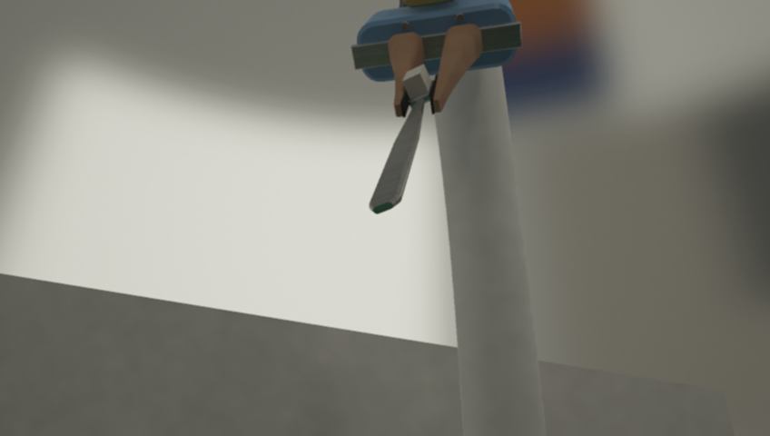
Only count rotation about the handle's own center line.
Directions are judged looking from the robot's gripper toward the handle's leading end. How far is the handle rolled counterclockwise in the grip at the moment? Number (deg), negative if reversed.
-17

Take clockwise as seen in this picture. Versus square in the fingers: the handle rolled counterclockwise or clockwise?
counterclockwise

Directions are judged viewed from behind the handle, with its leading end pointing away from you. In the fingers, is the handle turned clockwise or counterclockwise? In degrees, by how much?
17 degrees clockwise
